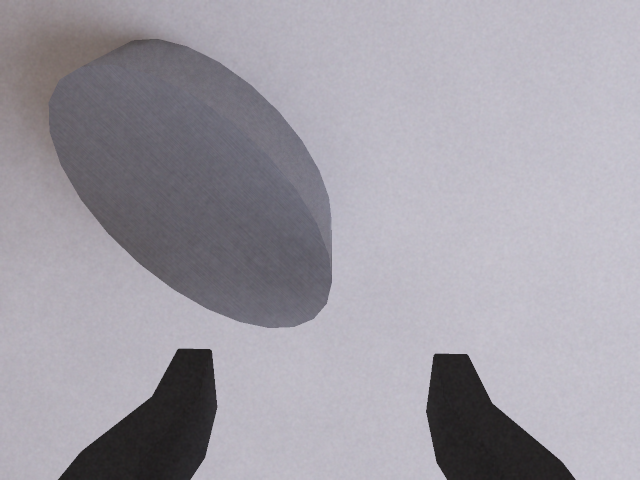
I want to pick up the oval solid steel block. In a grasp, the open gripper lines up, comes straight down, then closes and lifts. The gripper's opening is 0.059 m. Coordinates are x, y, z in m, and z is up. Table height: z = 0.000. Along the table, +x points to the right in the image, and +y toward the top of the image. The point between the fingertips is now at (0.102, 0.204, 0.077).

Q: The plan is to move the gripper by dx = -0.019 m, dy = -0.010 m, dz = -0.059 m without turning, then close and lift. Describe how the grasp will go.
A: It slips out as the fingers close.

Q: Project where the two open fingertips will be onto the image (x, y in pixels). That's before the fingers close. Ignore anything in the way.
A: (195, 293) and (353, 296)
